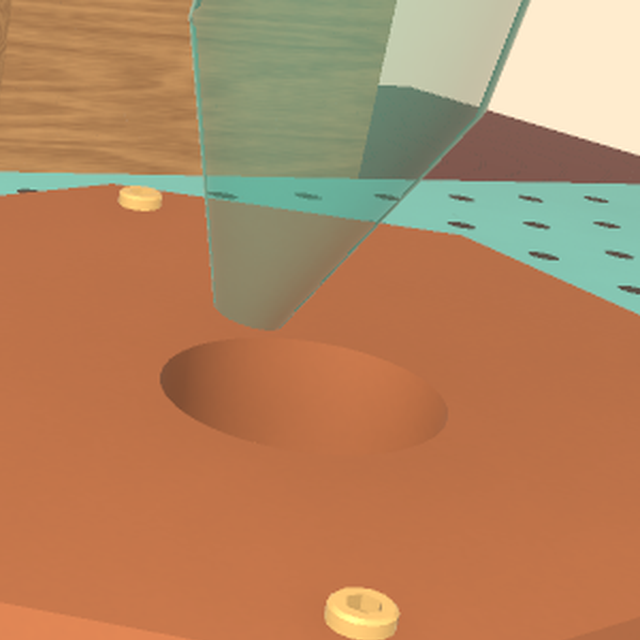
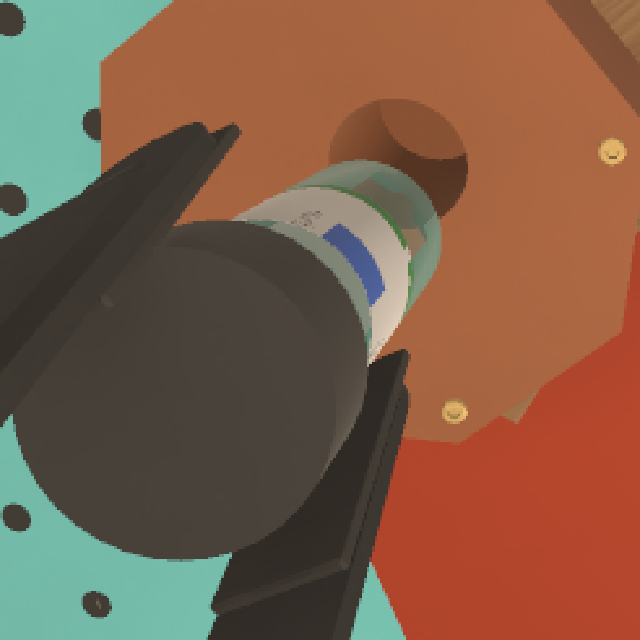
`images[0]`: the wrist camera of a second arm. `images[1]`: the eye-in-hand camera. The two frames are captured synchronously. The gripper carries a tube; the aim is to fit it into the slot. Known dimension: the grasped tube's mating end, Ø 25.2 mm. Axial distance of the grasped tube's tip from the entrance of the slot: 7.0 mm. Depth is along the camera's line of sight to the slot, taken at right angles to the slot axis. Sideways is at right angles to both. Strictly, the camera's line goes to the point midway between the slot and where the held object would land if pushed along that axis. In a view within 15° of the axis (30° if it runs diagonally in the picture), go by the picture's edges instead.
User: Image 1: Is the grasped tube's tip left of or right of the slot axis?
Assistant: Left
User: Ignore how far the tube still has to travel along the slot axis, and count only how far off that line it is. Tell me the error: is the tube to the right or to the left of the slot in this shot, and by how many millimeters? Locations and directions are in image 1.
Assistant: To the left, 6 millimeters
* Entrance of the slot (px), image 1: (303, 392)
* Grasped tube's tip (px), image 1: (248, 314)
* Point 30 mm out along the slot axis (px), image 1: (360, 52)
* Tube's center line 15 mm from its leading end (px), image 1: (305, 151)
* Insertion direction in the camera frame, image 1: [-0.08, 0.87, 0.49]
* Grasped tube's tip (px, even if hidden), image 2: (395, 208)
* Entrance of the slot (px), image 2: (398, 165)
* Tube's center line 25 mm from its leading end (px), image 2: (358, 242)
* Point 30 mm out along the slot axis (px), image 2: (356, 230)
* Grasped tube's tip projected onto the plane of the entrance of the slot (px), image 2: (404, 194)
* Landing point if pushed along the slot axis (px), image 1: (237, 387)
